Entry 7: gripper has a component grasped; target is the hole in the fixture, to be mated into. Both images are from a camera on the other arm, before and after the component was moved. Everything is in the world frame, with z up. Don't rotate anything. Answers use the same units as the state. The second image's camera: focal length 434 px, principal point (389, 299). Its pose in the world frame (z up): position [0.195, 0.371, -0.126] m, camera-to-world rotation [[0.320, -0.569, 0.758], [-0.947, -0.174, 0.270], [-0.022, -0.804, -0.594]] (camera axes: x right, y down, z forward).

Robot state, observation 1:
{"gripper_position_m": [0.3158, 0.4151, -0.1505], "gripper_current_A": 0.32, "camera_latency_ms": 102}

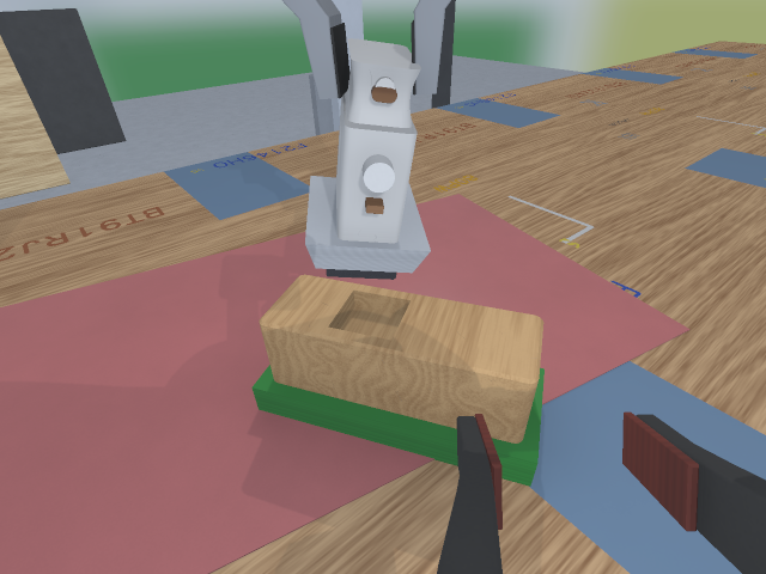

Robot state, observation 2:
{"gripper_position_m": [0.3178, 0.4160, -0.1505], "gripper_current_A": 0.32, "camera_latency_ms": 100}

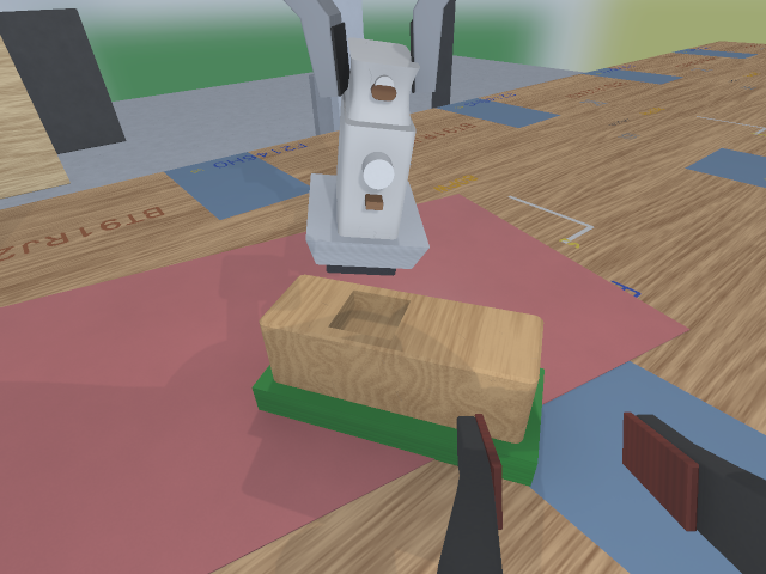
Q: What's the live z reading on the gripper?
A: -0.1505 m
